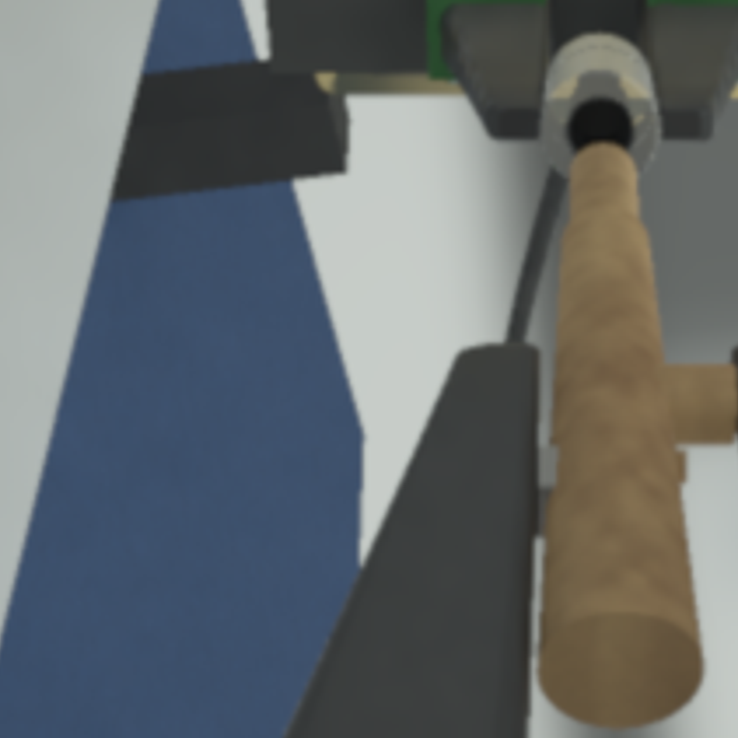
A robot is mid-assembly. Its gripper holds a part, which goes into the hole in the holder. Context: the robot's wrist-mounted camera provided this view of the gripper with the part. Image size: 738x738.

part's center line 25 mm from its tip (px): (608, 326)
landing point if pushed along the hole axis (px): (600, 119)
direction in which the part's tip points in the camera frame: [0.00, -0.62, 0.78]
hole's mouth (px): (600, 132)
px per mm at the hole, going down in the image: 9.7
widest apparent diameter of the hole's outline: 65 px
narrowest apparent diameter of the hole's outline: 64 px
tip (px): (602, 173)
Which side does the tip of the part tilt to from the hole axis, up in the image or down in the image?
up
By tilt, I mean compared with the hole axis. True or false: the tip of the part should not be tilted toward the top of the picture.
True
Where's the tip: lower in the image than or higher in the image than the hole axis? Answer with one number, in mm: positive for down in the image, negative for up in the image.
-1.3
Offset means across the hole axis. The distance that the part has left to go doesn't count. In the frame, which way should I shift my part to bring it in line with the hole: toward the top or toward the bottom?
bottom
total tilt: 13°
